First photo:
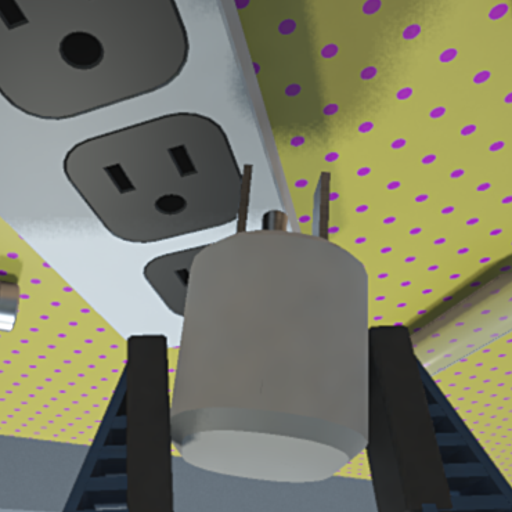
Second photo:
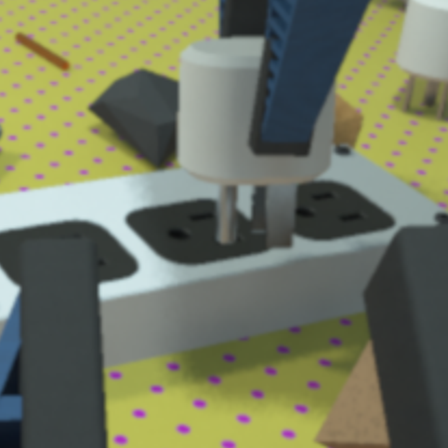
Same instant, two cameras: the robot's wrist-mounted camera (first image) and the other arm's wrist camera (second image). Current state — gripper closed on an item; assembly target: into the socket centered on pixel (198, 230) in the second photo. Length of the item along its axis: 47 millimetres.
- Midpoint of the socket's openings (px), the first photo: (160, 187)
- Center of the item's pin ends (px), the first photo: (279, 196)
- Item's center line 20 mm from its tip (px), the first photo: (272, 296)
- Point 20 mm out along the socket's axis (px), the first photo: (163, 273)
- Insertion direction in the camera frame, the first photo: [-0.03, -0.88, 0.47]
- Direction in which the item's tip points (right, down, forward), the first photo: [0.14, -0.90, 0.42]
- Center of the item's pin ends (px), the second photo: (249, 240)
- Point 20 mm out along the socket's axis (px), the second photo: (208, 160)
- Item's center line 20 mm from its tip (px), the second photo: (253, 159)
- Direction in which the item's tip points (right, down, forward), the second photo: [0.01, 0.95, 0.31]
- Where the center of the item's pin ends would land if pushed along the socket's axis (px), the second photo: (244, 272)
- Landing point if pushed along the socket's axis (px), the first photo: (273, 157)
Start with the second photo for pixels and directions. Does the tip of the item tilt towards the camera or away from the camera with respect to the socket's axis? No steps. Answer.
Towards
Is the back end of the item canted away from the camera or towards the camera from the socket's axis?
Away
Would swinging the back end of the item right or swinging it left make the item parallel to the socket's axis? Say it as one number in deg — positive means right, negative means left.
6
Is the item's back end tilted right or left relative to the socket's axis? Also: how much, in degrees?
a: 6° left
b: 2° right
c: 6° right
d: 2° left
a
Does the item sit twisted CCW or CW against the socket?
It sits twisted 19° CW.
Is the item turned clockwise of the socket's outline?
Yes.
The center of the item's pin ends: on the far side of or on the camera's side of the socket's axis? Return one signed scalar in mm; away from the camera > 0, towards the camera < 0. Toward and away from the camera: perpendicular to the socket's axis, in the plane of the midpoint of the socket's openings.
-18.3
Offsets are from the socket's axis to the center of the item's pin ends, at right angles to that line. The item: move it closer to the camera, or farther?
Farther
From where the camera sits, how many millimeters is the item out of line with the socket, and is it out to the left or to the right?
12.8 mm, to the right
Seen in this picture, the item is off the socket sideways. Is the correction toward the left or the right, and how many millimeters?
Toward the left, 12.8 mm
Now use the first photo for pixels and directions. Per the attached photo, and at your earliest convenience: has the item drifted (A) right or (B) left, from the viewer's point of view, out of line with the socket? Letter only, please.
A
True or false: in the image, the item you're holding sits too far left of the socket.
False
